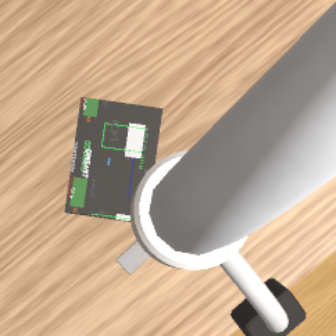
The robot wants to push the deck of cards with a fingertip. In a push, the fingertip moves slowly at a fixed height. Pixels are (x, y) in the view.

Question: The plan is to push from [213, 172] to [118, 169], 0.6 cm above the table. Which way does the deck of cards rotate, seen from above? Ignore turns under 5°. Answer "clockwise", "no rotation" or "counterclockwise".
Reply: clockwise
